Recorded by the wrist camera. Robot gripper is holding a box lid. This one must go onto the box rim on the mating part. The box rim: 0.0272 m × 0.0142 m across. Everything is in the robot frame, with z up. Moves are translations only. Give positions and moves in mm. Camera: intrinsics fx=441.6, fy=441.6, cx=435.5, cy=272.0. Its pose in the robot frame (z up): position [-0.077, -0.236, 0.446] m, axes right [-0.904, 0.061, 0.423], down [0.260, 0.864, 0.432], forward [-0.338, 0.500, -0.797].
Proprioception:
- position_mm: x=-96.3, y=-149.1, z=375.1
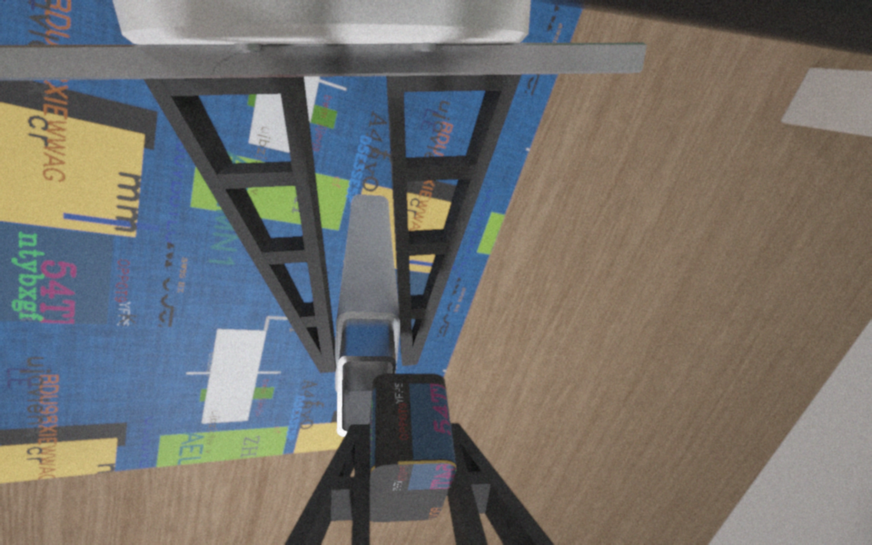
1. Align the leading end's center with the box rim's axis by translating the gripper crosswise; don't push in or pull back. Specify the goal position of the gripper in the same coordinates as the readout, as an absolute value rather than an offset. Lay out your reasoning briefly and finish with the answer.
Now at x=-96.3, y=-149.1, z=375.1
Move by x=9.3, y=0.5, z=-2.9
x: -96.3 + 9.3 = -87.0
y: -149.1 + 0.5 = -148.6
z: 375.1 - 2.9 = 372.2
=> x=-87.0, y=-148.6, z=372.2
